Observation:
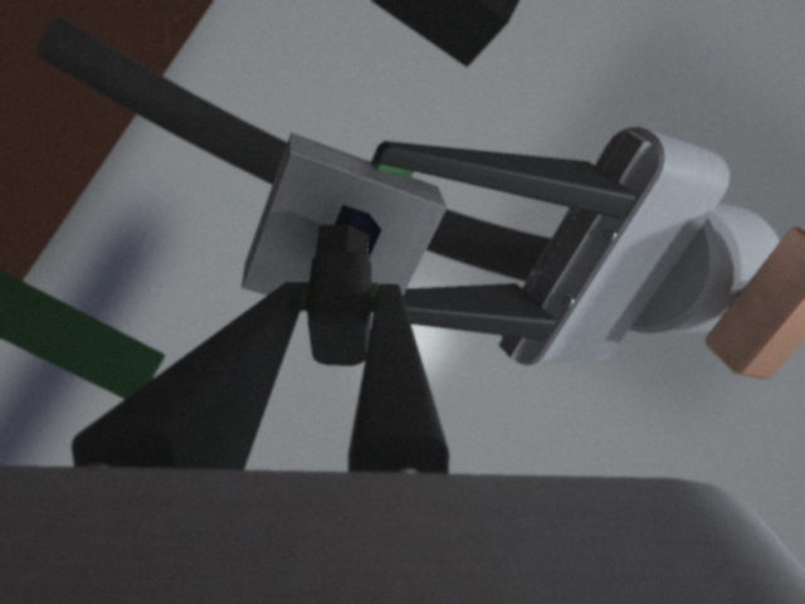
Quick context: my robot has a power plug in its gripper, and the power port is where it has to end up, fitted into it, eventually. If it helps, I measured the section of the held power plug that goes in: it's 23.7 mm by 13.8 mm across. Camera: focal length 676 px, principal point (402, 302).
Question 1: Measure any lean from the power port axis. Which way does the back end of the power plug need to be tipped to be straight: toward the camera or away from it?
The back end needs to be tipped toward the camera.
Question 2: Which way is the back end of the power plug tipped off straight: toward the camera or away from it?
The back end is tipped away from the camera.
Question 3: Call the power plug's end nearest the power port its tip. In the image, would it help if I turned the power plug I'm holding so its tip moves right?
No
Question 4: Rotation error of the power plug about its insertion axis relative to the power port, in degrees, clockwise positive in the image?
-22.9
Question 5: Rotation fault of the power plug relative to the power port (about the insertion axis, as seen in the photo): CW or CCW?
CCW
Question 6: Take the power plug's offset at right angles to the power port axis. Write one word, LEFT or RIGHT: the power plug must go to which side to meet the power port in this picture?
RIGHT
